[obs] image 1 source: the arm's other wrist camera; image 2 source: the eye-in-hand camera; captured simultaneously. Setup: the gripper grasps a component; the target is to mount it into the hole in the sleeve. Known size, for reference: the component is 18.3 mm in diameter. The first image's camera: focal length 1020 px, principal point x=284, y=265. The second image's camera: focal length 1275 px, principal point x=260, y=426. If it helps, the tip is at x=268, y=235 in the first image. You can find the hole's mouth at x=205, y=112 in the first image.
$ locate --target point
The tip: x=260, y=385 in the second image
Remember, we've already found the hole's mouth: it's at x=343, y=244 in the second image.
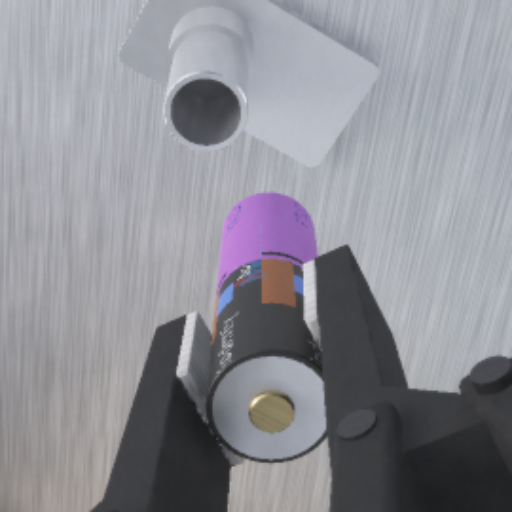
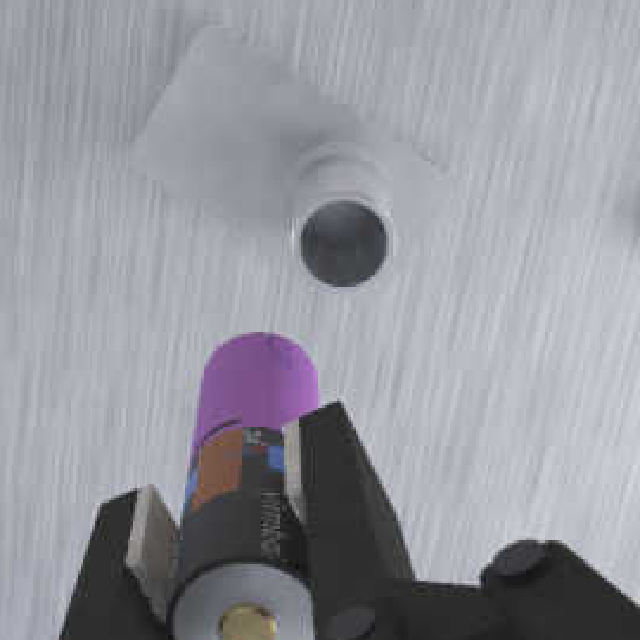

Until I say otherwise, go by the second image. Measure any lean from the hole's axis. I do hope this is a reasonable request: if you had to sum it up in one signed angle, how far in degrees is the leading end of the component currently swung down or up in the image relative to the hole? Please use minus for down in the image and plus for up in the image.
+5°
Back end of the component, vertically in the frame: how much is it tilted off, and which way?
5°, down
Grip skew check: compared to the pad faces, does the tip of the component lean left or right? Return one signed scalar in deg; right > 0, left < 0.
+2
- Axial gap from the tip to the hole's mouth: 81.4 mm
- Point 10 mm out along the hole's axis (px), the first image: x=204, y=126
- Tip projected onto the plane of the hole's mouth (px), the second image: x=272, y=263
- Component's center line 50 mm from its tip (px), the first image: x=270, y=357
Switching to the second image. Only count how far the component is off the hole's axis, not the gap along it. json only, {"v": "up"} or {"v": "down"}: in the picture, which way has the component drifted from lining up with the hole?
{"v": "down"}
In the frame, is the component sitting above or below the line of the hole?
Below
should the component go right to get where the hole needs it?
yes
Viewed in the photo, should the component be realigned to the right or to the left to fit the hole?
Right
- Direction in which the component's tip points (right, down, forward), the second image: [0.02, -0.44, 0.90]
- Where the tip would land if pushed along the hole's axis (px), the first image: x=262, y=97
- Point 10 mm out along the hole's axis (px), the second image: x=345, y=255
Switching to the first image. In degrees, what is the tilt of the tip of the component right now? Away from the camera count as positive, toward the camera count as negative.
+5°
